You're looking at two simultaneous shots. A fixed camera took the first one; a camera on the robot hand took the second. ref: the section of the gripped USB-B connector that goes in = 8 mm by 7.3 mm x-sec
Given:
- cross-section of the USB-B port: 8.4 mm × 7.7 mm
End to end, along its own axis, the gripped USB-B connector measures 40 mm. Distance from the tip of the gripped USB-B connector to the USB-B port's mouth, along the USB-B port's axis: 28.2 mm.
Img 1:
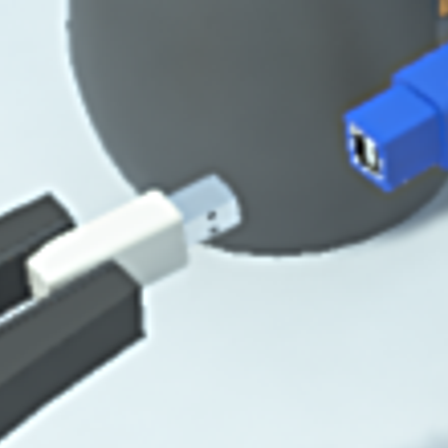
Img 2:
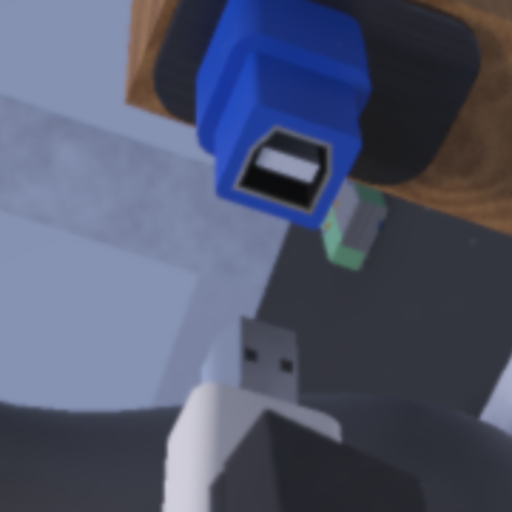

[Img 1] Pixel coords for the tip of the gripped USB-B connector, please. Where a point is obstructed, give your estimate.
(228, 200)

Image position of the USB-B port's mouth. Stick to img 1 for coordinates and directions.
(366, 153)

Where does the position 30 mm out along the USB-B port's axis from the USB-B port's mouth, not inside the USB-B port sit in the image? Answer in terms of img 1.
(238, 228)

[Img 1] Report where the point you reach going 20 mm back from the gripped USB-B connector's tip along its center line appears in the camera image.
(136, 246)

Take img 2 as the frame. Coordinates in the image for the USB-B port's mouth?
(287, 168)

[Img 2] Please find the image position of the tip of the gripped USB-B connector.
(254, 350)

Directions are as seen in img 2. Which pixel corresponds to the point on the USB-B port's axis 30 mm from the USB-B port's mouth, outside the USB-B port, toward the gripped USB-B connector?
(301, 325)

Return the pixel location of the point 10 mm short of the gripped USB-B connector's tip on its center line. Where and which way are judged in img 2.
(253, 419)

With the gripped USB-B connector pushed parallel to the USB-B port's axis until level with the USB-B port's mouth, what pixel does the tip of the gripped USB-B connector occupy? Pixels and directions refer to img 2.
(247, 202)

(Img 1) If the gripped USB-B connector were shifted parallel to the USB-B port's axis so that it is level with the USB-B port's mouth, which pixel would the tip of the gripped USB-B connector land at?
(348, 130)

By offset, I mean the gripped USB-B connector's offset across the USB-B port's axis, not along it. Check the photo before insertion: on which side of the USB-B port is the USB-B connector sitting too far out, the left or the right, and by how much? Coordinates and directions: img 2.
The left, 4.5 mm

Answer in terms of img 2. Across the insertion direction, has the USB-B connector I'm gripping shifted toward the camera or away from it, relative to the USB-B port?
It has shifted away from the camera.

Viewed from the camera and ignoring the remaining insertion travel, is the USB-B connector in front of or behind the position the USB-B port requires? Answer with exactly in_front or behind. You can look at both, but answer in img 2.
behind

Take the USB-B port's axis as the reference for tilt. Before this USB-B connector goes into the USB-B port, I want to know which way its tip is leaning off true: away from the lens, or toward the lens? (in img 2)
Toward the lens

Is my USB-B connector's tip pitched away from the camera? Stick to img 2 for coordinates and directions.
No.

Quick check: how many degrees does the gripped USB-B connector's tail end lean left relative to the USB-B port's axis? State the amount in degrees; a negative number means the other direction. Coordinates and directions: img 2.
2

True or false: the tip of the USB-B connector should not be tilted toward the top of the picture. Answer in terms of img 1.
False
